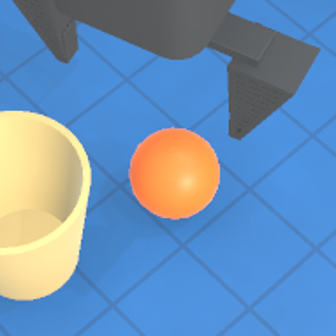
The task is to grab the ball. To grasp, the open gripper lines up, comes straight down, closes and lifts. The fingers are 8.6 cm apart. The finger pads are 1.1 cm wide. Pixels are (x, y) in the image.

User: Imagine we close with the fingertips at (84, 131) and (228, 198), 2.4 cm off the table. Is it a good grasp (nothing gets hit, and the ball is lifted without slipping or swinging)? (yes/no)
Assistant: yes
